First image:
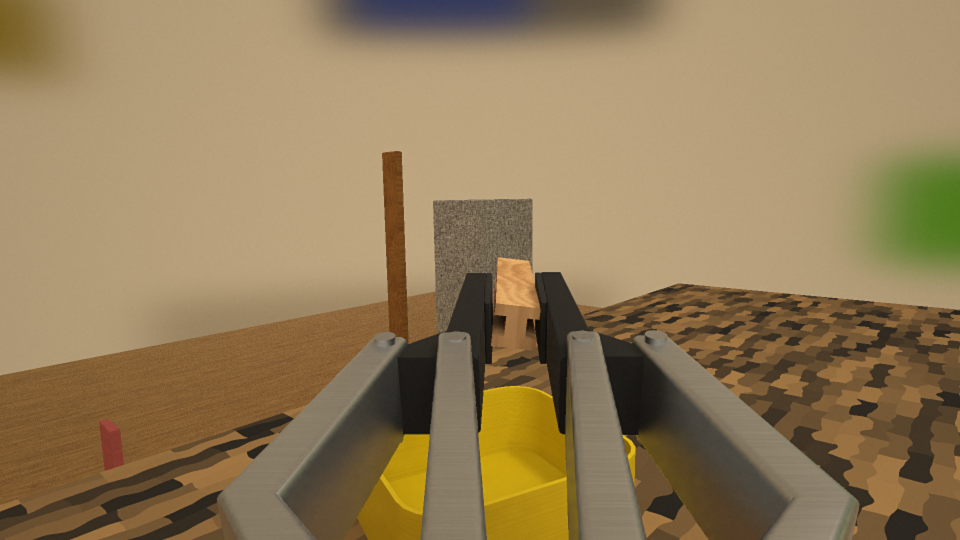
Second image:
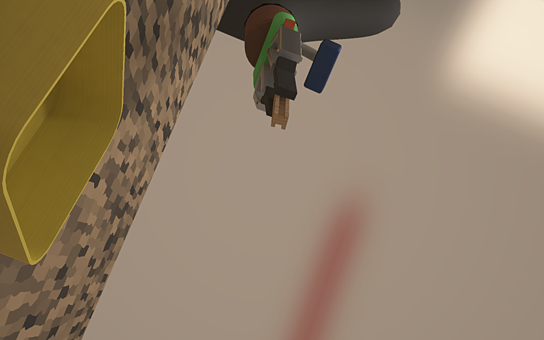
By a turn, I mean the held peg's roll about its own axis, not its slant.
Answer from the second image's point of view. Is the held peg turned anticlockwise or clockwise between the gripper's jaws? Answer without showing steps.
anticlockwise
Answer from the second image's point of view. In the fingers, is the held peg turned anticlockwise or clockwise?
anticlockwise
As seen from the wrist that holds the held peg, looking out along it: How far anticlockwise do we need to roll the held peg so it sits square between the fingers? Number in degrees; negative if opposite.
7
